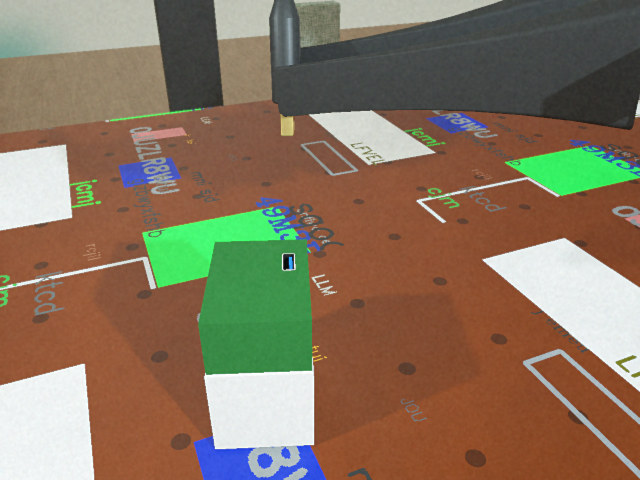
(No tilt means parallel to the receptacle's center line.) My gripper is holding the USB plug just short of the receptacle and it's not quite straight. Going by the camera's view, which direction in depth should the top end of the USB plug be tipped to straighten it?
Toward the camera
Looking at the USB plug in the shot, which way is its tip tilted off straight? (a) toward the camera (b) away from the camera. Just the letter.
a
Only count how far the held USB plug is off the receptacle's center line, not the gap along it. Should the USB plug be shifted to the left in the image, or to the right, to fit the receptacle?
It should be shifted to the left.
